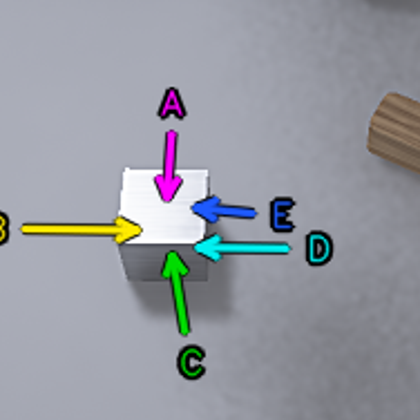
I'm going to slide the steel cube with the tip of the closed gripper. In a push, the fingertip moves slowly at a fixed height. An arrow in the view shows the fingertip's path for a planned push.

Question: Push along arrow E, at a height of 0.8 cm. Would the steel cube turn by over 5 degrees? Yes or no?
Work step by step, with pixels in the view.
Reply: The push goes from (252, 213) to (196, 208).
In the view, it goes mostly left.
The center of mass is at (166, 226). Projected to the push's height, it's at (168, 235).
The push's line passes above the center of mass.
Pushing left, above the center of mass, turns it counterclockwise.
Answer: Yes
